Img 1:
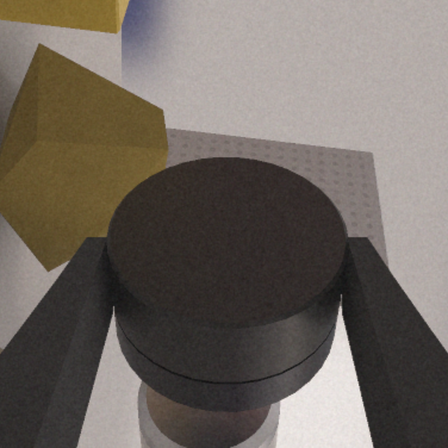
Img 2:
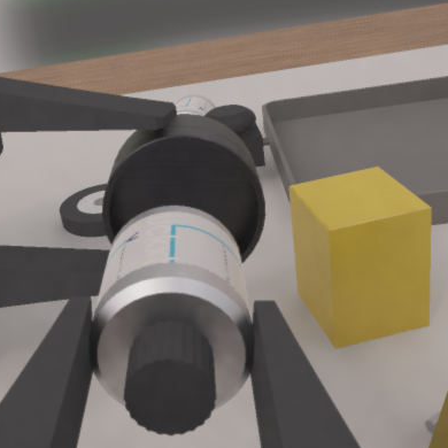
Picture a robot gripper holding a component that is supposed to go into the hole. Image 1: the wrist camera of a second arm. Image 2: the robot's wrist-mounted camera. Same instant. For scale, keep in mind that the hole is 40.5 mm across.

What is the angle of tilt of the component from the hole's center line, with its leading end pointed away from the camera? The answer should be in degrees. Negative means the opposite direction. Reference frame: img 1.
0

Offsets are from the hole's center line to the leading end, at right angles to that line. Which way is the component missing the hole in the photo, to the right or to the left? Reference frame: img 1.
It's missing it to the left.

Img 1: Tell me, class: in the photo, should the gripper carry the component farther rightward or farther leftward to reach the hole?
It should carry it farther rightward.
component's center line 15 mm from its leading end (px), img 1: [209, 429]
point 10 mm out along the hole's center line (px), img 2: [183, 229]
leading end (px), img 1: [209, 391]
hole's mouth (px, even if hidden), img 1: [225, 314]
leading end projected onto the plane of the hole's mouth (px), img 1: [209, 323]
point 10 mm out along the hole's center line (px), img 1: [225, 345]
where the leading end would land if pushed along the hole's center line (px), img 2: [175, 226]
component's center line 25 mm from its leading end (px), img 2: [172, 318]
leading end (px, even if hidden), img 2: [174, 263]
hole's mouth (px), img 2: [183, 214]

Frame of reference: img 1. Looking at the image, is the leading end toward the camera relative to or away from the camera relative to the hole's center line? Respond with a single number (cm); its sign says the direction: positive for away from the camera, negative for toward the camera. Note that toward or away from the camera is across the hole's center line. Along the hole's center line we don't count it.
-0.2

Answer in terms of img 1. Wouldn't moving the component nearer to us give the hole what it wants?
No
